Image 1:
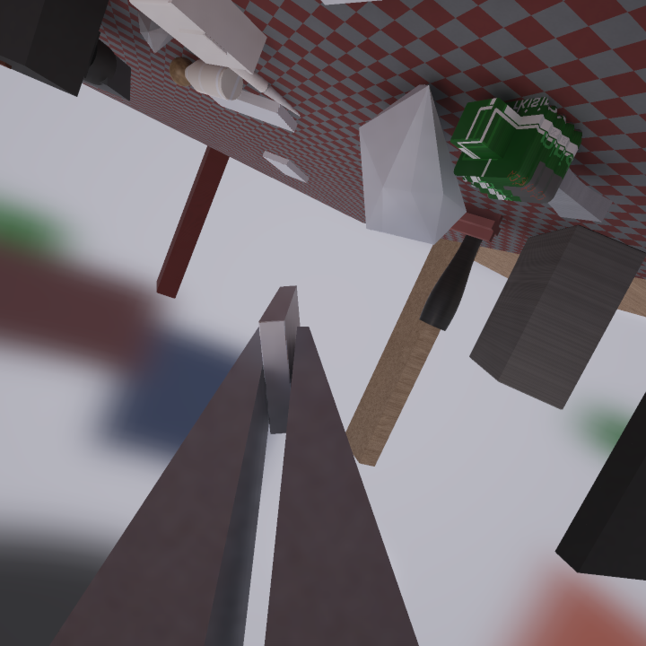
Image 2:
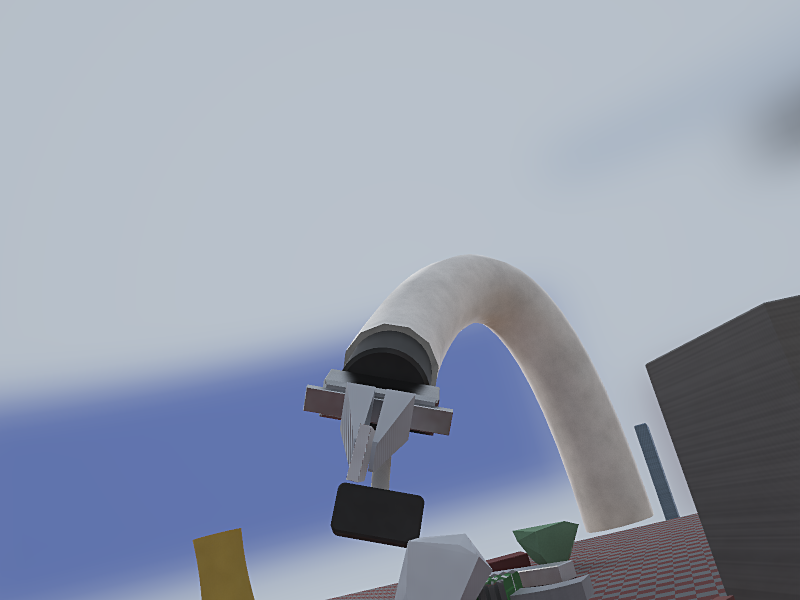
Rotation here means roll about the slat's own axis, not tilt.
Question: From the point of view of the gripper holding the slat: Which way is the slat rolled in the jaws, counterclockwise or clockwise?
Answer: Counterclockwise
